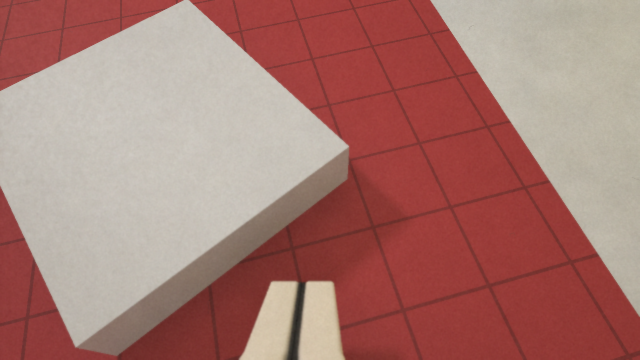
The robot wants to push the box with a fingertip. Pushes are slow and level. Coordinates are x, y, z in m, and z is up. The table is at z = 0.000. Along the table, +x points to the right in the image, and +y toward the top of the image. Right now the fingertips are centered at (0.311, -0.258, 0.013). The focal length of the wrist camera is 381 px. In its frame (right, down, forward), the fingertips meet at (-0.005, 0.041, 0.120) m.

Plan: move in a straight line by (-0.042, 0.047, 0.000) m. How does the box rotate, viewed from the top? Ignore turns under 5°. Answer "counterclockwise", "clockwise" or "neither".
neither

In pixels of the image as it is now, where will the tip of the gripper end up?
(195, 180)
